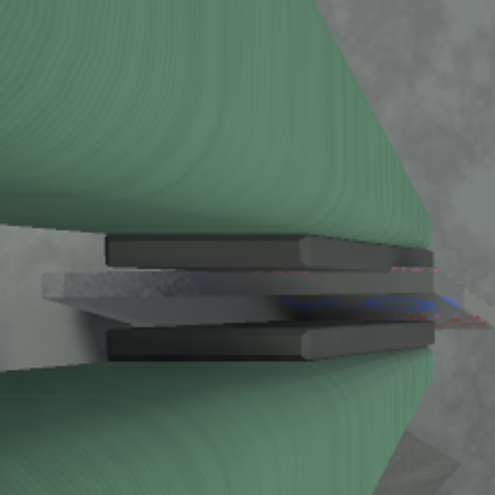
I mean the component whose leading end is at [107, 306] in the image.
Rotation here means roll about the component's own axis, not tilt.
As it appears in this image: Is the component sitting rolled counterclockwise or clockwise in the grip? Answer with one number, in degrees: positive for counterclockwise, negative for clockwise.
-8
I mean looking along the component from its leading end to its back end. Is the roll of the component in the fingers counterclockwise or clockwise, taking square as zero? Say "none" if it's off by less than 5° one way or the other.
counterclockwise
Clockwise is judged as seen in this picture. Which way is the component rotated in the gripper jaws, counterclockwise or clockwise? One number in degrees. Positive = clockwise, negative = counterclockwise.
8
